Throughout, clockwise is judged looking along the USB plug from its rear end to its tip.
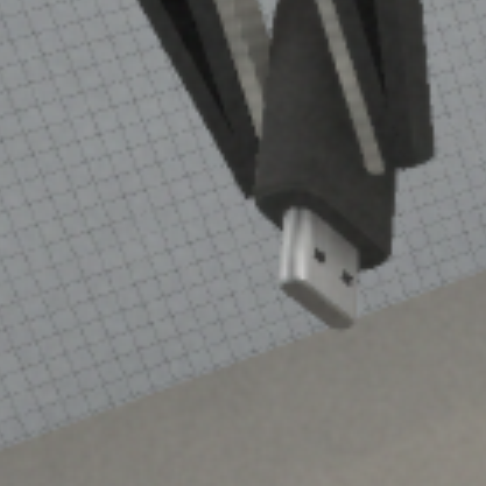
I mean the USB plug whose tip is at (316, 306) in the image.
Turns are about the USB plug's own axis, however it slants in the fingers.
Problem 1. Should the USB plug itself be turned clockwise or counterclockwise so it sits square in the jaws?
counterclockwise
